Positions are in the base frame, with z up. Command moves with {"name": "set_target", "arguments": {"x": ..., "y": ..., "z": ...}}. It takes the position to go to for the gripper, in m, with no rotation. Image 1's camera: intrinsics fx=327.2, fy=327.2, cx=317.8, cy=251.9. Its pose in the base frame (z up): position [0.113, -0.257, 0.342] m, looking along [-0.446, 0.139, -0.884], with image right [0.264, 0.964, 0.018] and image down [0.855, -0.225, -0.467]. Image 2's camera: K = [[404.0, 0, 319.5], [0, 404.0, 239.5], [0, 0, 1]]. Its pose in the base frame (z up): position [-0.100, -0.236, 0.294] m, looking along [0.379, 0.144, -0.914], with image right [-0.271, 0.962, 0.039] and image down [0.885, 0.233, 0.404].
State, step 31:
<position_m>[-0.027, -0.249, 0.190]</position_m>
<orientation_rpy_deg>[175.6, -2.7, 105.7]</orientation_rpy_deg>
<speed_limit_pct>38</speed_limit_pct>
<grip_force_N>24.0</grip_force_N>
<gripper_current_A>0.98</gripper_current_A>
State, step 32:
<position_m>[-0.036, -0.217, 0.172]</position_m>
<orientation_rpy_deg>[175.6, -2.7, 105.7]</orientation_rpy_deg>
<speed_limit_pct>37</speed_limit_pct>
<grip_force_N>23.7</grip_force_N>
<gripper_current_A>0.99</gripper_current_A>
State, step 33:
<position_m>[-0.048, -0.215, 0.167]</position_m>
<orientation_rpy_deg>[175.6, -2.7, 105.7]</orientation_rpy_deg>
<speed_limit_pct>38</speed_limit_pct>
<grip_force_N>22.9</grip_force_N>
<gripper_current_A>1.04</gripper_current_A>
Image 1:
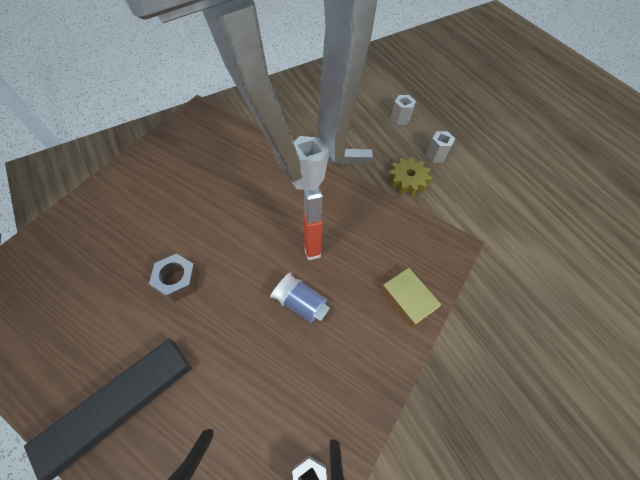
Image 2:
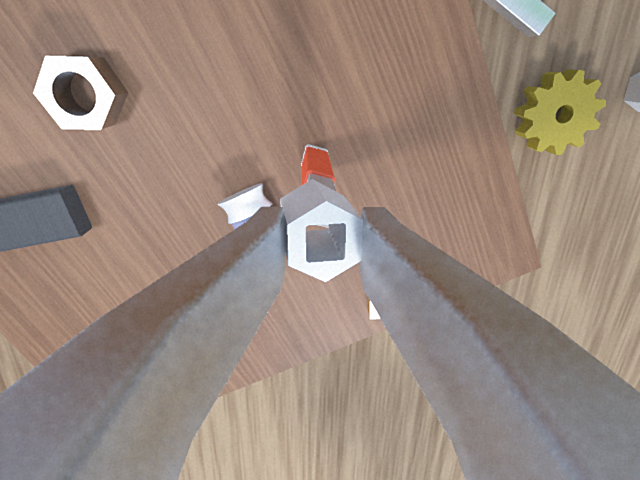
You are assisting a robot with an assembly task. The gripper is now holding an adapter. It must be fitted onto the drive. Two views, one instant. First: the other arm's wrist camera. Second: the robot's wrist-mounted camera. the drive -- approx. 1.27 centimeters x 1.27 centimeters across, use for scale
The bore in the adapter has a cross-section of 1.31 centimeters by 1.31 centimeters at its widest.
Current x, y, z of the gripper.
[-0.048, -0.215, 0.167]
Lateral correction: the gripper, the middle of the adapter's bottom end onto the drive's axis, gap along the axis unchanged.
{"name": "set_target", "arguments": {"x": -0.045, "y": -0.210, "z": 0.167}}
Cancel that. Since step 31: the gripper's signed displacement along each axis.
[-0.021, 0.034, -0.023]
